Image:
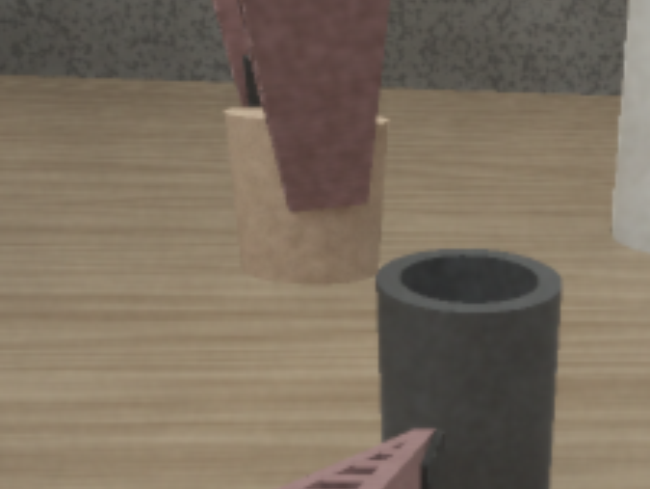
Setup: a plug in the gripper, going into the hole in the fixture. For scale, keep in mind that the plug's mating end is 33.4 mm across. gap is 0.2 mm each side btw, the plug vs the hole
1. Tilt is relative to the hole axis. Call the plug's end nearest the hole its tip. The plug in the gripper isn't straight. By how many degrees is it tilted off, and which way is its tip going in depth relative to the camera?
7°, tip toward the camera
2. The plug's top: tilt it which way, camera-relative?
Toward the camera.
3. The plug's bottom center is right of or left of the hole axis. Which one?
Left
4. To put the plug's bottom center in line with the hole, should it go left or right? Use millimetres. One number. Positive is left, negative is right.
-37
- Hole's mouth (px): (469,277)
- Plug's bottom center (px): (311,269)
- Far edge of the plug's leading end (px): (315,255)
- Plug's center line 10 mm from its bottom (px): (310,226)
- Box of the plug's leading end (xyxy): [242, 255, 378, 284]
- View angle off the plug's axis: 78 degrees
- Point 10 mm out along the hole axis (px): (470,237)
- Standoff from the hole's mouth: 2 mm
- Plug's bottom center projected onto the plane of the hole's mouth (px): (311,278)
